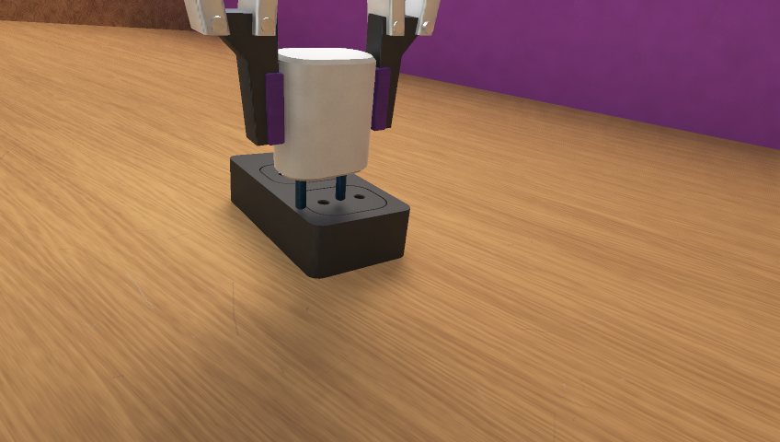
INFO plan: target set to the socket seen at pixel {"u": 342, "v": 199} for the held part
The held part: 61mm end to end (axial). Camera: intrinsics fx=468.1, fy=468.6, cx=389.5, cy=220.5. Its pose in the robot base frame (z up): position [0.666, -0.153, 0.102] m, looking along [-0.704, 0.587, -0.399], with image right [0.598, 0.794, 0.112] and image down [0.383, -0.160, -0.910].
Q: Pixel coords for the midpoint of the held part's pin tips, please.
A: (321, 203)
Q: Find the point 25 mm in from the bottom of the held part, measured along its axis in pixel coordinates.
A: (322, 147)
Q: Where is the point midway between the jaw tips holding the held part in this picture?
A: (323, 131)
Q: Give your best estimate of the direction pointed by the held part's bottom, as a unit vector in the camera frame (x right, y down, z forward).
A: [-0.10, 0.87, 0.48]
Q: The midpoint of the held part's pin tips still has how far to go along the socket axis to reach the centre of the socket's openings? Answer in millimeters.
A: 2.0 mm
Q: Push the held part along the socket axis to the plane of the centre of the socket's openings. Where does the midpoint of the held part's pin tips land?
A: (320, 207)
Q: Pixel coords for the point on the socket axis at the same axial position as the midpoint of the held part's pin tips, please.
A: (342, 195)
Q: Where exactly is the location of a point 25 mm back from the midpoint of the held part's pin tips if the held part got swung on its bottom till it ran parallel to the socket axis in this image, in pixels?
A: (324, 145)
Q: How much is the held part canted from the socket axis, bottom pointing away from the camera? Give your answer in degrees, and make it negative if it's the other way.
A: +5
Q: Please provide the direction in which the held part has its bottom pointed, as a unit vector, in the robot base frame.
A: [-0.06, 0.06, -1.00]
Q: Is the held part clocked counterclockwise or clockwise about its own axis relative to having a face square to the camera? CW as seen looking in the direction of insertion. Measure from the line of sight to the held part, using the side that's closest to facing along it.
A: Counterclockwise
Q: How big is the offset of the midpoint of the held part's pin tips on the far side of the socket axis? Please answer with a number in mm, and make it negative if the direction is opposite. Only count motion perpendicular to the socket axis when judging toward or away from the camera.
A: -11.1
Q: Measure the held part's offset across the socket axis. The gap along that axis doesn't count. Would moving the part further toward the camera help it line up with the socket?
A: No
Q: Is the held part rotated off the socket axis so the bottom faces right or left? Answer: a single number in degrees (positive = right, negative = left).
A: +1
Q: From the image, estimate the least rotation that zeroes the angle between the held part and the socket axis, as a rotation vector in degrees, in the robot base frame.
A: [-4, -3, 0]
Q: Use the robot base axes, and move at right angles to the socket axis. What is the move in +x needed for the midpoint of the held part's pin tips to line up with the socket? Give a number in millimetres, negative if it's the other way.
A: -4.7
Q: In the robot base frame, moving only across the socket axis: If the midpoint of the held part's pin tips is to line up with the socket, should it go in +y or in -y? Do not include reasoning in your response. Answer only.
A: +y
